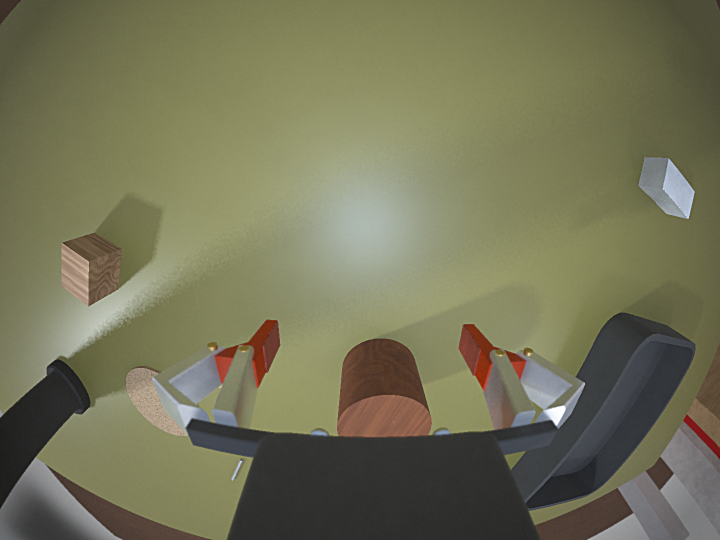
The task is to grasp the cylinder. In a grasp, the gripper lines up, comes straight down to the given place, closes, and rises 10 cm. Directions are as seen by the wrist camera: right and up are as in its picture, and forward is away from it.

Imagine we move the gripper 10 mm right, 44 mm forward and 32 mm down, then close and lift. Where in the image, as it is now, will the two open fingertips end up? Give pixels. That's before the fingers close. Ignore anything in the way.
[312, 366] and [450, 367]

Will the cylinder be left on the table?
Yes

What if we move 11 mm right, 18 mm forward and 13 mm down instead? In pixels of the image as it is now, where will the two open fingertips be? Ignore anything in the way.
[306, 348] and [467, 349]

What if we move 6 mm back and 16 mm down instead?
[277, 366] and [462, 368]
